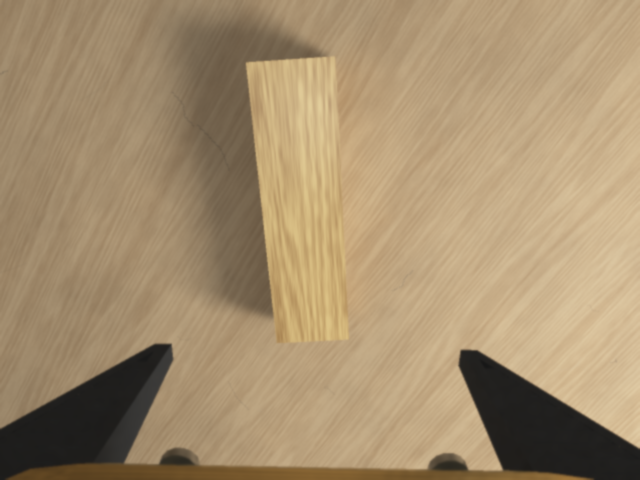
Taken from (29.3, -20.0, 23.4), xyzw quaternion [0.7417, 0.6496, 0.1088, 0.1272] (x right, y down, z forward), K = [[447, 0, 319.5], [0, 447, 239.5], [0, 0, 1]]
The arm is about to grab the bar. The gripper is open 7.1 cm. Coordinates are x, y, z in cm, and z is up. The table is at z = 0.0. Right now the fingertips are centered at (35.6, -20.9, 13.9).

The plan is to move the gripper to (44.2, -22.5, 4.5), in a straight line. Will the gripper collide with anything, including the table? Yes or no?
No
